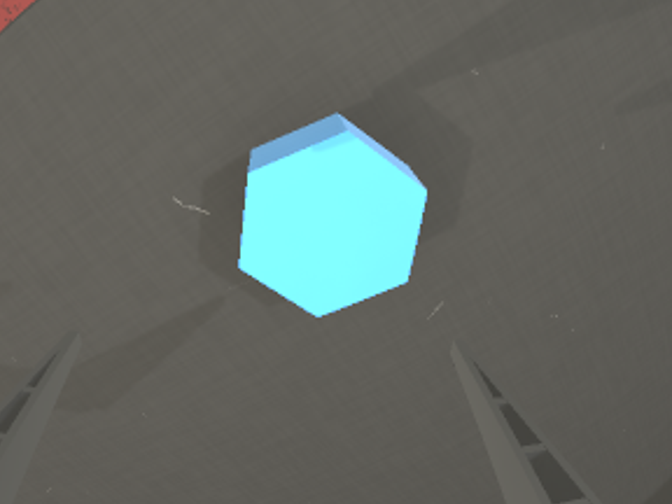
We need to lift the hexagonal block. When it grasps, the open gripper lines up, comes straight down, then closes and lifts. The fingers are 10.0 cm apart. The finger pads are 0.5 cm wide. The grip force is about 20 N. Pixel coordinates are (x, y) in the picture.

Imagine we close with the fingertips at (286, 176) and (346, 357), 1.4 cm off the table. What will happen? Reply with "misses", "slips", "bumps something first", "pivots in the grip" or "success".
bumps something first
